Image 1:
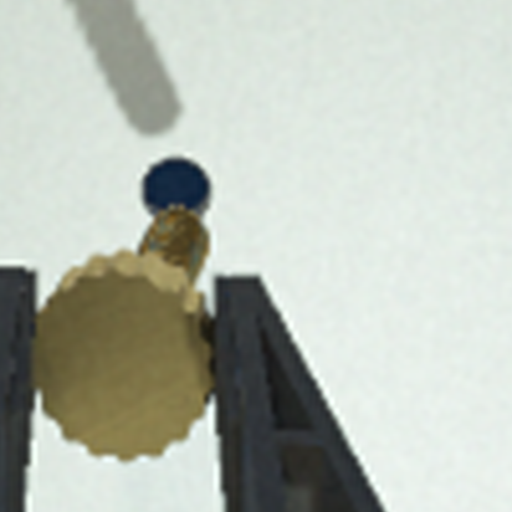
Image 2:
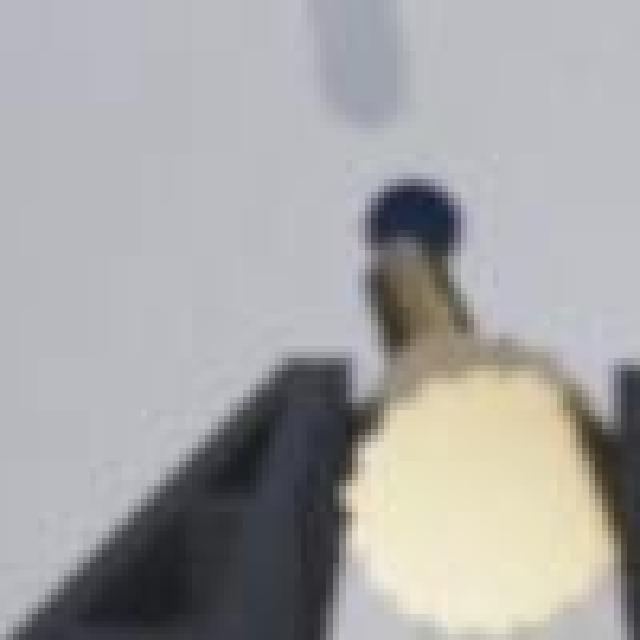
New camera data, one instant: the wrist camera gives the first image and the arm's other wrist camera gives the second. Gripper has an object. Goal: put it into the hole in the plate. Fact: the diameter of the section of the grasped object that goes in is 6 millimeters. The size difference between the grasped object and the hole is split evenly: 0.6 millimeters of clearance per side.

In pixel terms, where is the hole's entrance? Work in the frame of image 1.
[176, 192]

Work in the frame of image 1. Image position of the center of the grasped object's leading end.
[179, 239]

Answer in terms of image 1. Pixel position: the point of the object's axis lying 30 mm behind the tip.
[128, 345]

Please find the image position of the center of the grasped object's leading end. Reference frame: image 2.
[407, 282]

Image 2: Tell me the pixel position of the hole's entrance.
[413, 228]

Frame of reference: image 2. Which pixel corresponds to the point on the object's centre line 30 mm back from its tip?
[475, 466]

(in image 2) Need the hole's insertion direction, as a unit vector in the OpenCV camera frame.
[0.02, -0.13, 0.99]

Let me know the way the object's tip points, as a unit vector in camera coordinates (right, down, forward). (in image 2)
[-0.14, -0.22, 0.97]

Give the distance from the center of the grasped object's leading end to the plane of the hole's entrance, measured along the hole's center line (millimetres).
13.6 mm

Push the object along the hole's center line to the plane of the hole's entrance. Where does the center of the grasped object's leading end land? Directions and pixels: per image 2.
[413, 236]

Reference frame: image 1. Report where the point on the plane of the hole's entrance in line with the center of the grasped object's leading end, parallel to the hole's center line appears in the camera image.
[176, 186]

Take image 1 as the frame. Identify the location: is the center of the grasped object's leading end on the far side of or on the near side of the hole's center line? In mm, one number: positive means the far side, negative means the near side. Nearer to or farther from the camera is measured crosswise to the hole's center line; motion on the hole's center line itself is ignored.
-0.6

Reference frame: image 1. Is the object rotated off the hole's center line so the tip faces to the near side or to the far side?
Far side

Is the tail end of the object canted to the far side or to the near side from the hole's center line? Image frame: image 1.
Near side
